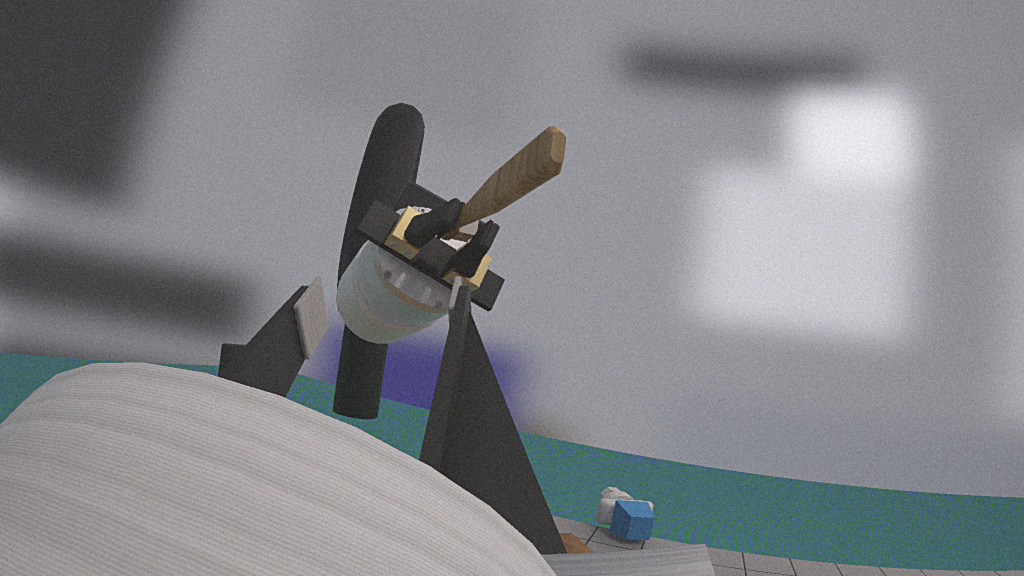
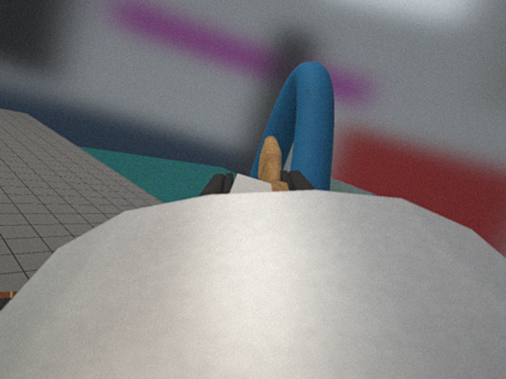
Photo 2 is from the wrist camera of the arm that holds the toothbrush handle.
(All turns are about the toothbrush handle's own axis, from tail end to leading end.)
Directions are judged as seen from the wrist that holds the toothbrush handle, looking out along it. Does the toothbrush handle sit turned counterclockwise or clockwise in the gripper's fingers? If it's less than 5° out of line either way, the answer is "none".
clockwise
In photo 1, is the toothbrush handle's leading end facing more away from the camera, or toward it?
toward
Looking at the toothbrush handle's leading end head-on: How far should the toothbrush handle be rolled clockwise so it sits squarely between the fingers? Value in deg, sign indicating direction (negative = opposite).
20
